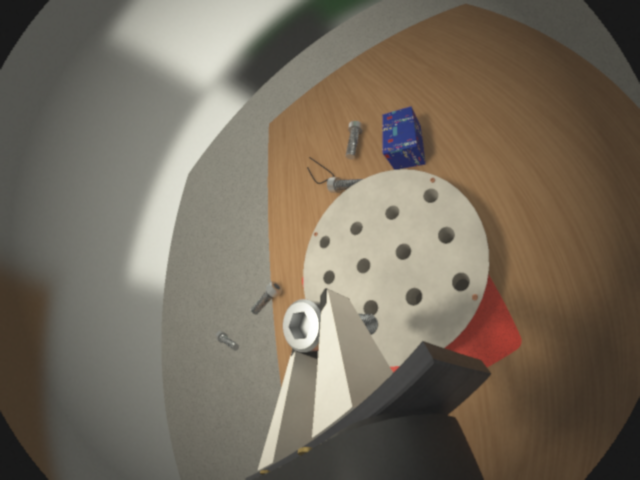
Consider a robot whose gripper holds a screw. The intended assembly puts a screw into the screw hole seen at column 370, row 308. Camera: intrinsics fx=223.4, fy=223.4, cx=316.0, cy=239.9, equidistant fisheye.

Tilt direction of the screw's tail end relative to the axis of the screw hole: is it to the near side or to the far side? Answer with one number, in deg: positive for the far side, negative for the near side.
0.0
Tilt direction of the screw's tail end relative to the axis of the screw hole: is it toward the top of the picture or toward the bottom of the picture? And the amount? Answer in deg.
0.0 deg
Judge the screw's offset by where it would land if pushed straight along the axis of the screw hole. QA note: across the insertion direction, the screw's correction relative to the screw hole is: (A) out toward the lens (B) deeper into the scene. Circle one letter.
B
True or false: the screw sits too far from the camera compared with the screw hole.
False
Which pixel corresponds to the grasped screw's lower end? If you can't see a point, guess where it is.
(368, 324)
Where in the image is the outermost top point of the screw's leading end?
(369, 314)
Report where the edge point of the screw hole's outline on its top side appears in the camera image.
(371, 299)
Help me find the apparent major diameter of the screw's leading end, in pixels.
20
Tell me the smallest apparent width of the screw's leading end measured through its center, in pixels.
18
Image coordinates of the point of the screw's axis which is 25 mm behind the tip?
(354, 325)
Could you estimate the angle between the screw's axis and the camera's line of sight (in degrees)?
25.8
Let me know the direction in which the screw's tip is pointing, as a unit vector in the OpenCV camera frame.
[0.63, 0.30, 0.72]
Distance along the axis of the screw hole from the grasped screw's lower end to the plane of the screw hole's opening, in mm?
Unclear at this size: about 47 to 76 mm. A closer look would help.
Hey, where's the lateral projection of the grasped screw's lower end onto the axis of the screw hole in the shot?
(341, 305)
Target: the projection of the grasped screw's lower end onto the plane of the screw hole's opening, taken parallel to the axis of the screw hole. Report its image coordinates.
(393, 323)
